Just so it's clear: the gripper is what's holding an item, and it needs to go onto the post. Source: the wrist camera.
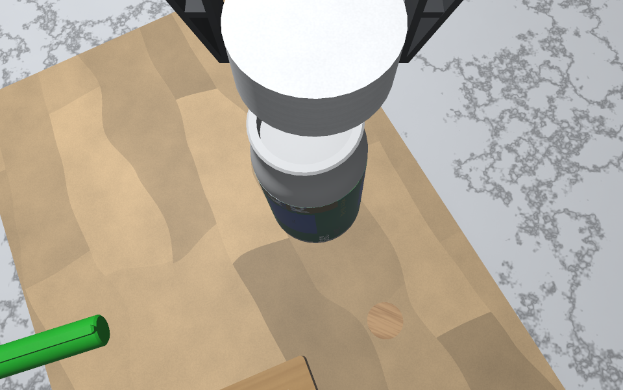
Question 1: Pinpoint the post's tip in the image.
x=305, y=119

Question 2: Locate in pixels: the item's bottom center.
x=313, y=64

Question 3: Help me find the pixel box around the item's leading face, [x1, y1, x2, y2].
[233, 0, 394, 137]

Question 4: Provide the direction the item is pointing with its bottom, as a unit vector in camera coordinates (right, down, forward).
[0.00, 0.35, 0.94]

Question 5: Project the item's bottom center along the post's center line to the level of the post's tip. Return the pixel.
x=318, y=119

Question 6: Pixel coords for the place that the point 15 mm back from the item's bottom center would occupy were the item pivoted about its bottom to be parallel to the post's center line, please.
x=311, y=37

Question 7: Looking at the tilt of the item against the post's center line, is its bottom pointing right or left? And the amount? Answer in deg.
3° left

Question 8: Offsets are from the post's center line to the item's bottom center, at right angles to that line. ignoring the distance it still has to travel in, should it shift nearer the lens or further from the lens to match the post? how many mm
further from the lens, 1 mm
